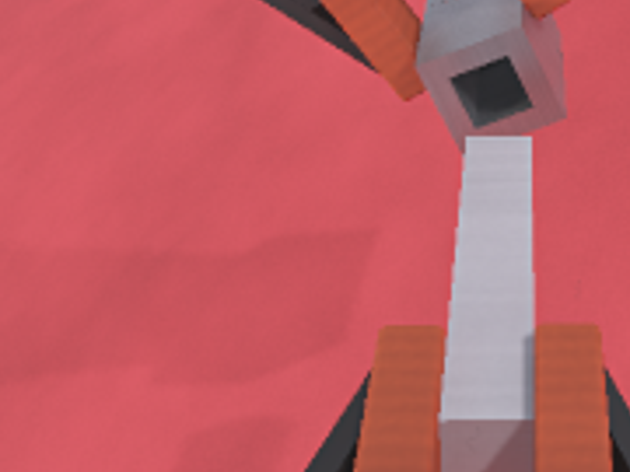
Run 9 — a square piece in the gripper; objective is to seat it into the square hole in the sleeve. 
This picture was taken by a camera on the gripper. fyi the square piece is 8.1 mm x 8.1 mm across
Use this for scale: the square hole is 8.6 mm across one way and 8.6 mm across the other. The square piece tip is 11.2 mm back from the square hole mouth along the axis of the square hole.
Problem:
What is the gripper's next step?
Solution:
Roll the square piece 23 degrees counterclockwise, as seen from its rear end. Move the square piece 1.4 mm left and 3.4 mm toward the camera. Then push it straight in.
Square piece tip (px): (499, 164)
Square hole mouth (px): (491, 92)
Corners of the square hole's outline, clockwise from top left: (448, 78), (508, 55), (534, 107), (475, 129)
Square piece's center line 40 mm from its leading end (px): (489, 415)
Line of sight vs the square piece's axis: 34 degrees
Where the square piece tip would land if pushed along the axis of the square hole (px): (501, 115)
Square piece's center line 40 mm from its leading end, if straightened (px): (491, 418)
